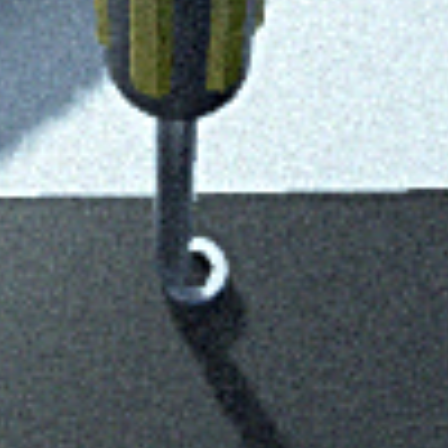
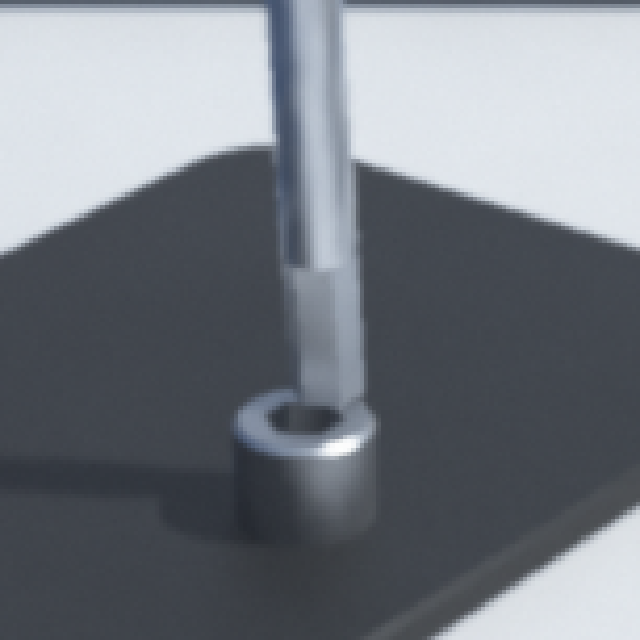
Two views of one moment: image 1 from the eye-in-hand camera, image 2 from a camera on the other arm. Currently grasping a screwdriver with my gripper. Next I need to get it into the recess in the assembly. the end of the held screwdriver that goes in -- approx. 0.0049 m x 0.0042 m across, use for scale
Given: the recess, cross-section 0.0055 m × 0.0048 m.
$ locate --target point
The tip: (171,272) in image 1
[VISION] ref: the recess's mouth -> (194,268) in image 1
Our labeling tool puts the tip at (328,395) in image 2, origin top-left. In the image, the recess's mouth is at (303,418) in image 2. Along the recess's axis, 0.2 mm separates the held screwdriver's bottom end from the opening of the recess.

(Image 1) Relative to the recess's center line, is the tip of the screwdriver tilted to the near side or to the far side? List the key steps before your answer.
If it were straight, the screwdriver would be seen about 20° from end-on
It's seen about 19° from end-on
Its rear end leans 20 - 19 = 1° to the near side, so its tip points to the far side
=> far side
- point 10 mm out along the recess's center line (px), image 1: (194,240)
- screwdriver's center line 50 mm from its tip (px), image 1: (176,124)
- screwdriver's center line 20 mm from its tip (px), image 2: (310,104)
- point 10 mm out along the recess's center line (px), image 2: (300,274)
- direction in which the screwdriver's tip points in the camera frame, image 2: [0.03, 0.82, 0.58]
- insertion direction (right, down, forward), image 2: [-0.01, 0.82, 0.58]
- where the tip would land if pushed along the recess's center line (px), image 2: (328,399)
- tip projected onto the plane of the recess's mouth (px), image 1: (171,272)
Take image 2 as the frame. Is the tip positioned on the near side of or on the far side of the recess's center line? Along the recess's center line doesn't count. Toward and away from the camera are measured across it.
far side
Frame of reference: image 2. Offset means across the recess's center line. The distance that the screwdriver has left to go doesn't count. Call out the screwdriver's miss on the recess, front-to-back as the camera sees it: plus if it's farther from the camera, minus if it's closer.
+2.7 mm
